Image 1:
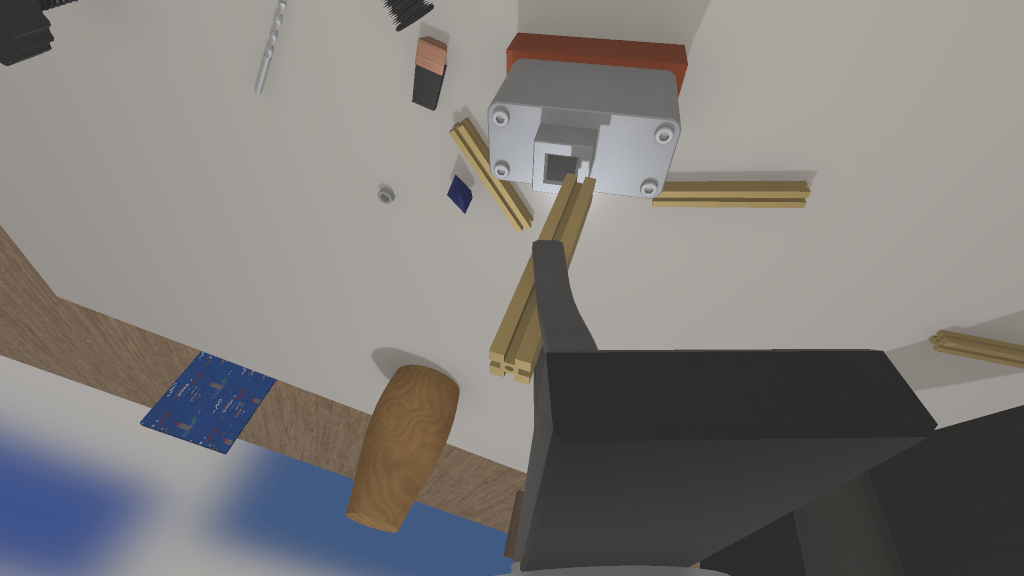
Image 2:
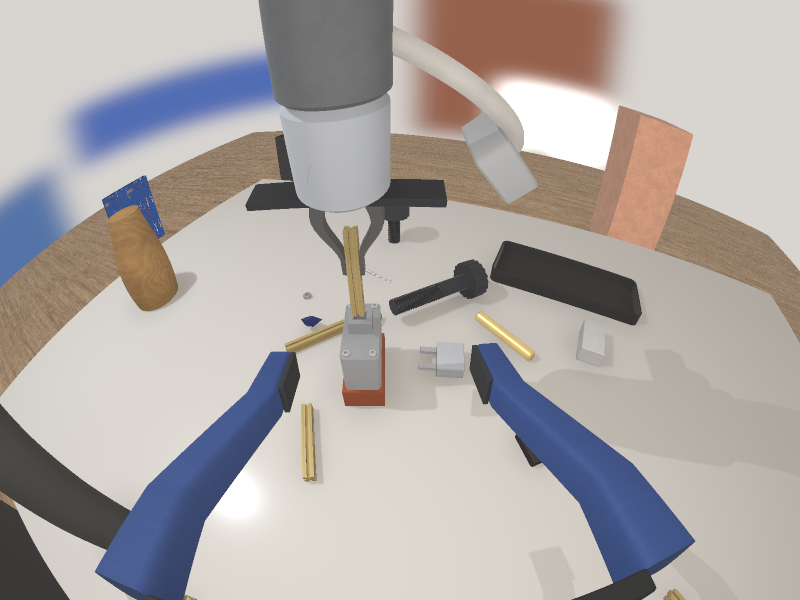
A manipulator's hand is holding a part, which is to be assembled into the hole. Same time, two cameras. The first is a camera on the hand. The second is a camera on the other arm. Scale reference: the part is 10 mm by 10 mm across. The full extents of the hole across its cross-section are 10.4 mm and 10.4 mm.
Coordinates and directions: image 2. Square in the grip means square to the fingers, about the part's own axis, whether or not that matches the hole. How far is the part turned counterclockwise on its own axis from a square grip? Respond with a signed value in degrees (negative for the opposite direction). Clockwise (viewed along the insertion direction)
0

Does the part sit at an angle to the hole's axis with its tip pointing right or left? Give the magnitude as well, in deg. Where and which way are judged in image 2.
0 deg

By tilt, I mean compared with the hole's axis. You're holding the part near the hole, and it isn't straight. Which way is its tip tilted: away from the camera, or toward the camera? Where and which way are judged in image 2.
toward

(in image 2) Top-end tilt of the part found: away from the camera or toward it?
The top end is tilted 6° away from the camera.

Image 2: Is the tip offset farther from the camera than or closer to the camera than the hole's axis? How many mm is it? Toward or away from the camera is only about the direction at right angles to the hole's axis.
closer, 7.7 mm

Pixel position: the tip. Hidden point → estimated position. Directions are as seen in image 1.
(579, 188)

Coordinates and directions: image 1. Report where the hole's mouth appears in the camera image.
(560, 170)

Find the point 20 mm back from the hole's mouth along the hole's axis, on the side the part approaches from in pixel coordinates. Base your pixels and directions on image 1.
(552, 203)

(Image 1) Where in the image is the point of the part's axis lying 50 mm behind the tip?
(538, 292)

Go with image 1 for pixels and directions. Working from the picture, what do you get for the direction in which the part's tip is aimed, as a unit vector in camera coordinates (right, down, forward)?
[0.32, -0.71, 0.62]

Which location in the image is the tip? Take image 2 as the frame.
(358, 312)

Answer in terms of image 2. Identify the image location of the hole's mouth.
(360, 314)

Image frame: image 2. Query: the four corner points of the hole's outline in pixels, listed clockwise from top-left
(354, 310), (366, 310), (365, 318), (353, 318)

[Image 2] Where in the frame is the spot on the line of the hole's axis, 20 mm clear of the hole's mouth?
(358, 296)

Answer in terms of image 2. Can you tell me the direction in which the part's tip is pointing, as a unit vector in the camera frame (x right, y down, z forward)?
[0.02, 0.83, 0.56]

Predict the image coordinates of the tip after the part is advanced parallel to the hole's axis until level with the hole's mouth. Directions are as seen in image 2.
(359, 321)

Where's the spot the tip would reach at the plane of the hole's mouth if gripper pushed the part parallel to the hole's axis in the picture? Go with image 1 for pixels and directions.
(582, 173)
